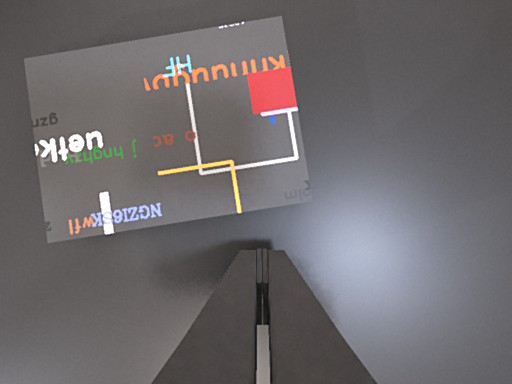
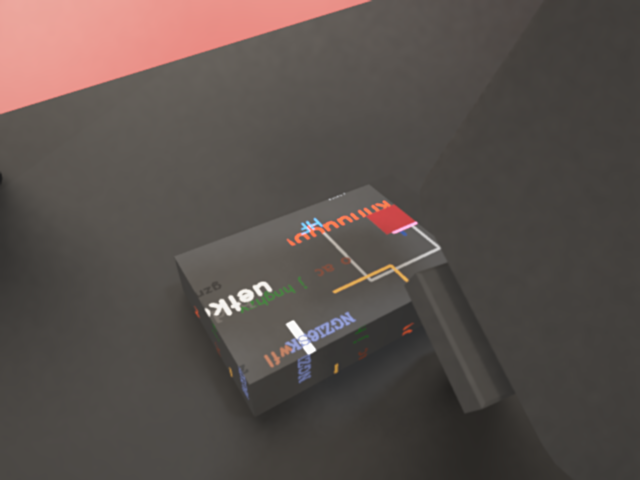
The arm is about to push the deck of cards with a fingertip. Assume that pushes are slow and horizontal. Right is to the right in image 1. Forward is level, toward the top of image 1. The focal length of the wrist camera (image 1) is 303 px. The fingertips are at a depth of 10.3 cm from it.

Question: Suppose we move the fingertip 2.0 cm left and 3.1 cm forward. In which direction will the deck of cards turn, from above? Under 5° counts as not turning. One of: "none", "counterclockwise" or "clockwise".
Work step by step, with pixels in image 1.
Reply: The push goes from [262, 268] to [204, 178].
In image 1, it goes mostly up.
The center of mass is at [173, 134].
The push's line passes through the center of mass.
Pushing up, through the center of mass, slides it with almost no turn.
Answer: none

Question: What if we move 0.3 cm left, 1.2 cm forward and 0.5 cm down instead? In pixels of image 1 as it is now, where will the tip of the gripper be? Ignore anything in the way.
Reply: [252, 232]

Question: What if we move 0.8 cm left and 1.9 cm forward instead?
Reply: [237, 213]
